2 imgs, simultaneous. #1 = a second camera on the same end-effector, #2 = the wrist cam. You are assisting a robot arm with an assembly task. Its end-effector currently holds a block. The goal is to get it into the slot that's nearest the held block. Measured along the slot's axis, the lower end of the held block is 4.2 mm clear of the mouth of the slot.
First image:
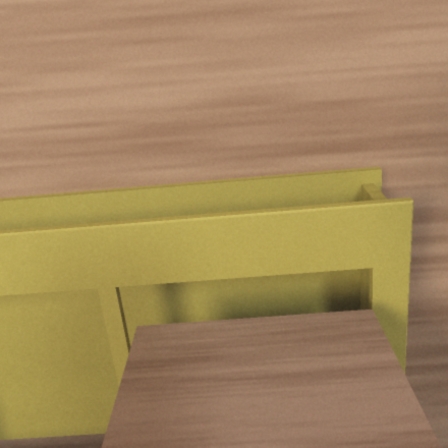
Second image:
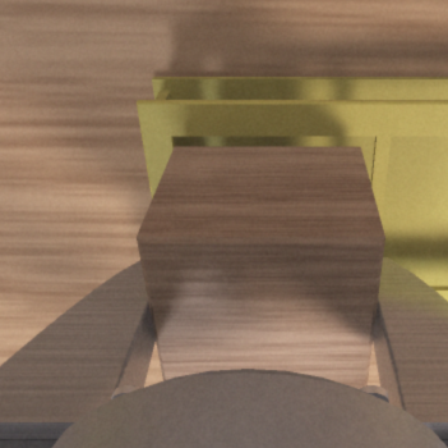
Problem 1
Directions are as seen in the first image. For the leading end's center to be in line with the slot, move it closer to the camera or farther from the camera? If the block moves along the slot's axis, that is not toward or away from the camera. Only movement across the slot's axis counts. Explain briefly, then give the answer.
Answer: The first image: leading end at [261, 403], slot at [252, 378]
The second image: leading end at [269, 221], slot at [275, 220]
Let g be the gap along the axis, d the offset away from the first image's camera, and s the offset to the right in the first image
s ≈ 1.6 mm
In the first image it looks 5.0 mm out along the axis: 0.74 g + 0.68 d - 0.01 s = 5.0
In the second image it looks 0.2 mm out along the axis: 0.58 g - 0.82 d + 0.03 s = 0.2
Solving: g = 4.2 mm, d = 2.8 mm
Final answer: Closer
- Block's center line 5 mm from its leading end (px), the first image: [262, 424]
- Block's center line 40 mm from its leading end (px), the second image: [263, 325]
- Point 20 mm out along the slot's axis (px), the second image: [273, 264]
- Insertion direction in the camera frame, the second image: [0.00, -0.51, 0.86]
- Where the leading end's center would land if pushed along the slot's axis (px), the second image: [269, 212]
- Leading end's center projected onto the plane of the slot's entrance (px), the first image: [259, 387]
